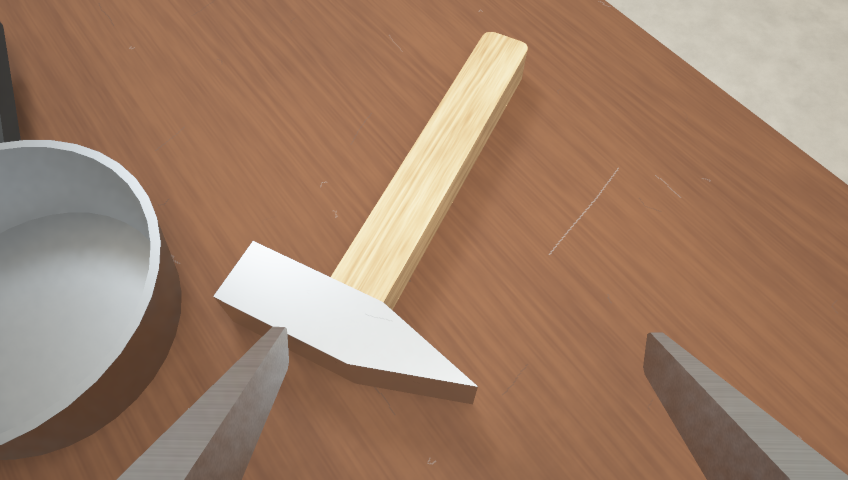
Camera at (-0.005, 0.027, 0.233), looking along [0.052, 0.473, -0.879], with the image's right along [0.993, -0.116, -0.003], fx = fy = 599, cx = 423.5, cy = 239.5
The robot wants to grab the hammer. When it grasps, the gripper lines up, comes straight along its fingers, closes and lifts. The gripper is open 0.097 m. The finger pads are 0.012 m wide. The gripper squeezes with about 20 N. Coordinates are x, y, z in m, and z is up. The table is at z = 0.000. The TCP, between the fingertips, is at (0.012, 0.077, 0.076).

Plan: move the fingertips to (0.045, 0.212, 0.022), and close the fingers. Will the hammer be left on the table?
Yes.
